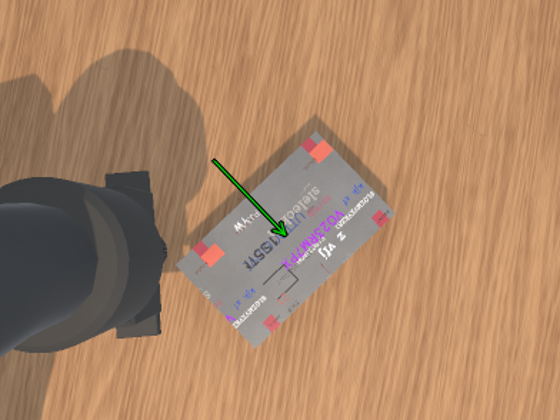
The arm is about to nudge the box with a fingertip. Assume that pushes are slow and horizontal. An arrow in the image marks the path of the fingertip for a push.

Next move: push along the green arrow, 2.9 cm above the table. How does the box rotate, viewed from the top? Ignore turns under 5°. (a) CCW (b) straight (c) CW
b
